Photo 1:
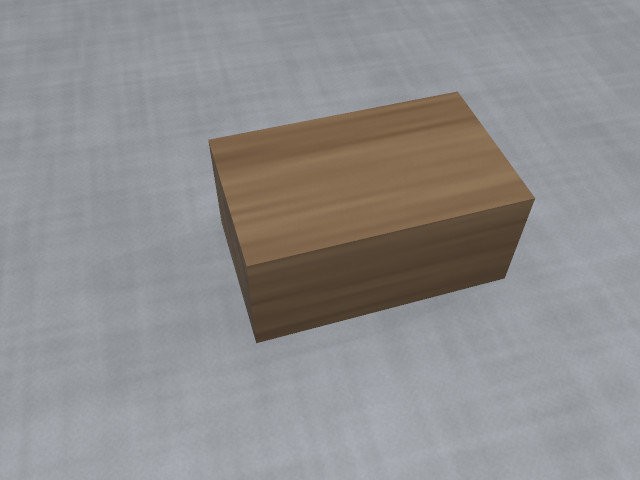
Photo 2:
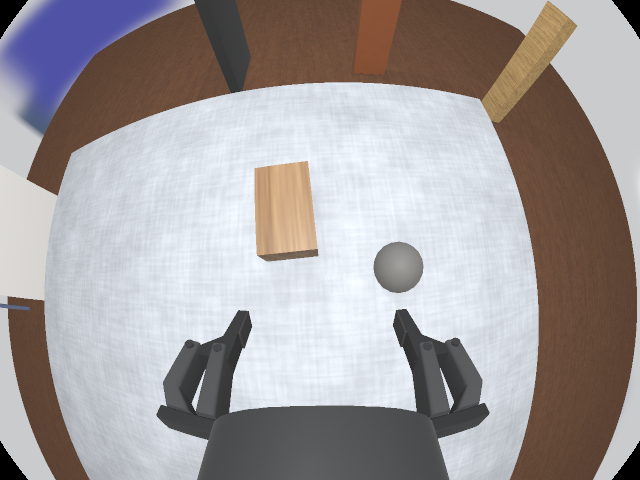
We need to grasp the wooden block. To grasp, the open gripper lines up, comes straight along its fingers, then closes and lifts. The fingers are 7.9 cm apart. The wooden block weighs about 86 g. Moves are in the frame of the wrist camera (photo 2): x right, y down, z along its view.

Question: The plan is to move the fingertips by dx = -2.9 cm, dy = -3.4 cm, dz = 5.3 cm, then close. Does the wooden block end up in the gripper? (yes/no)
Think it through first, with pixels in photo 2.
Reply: Open fingertips: (233, 252) and (336, 251)
Their height above the table: 4.7 cm
Way in: clear.
Between the pads: nothing. They close 0.9 cm short of it.
Answer: no

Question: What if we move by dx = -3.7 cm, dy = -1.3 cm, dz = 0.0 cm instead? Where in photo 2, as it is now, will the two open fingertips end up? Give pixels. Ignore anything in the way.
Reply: (191, 292) and (328, 297)

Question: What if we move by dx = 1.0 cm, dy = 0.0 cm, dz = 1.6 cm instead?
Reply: (272, 311) and (400, 308)

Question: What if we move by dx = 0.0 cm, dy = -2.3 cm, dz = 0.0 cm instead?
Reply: (248, 277) and (396, 276)

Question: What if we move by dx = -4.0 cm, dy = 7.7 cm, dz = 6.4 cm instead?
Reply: (235, 370) and (321, 375)

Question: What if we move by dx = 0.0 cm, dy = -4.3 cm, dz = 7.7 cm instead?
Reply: (275, 240) and (368, 240)

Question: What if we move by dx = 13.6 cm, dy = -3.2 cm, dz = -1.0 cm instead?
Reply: (489, 260) and (558, 254)

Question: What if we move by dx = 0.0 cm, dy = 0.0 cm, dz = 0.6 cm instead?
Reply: (253, 315) and (391, 314)
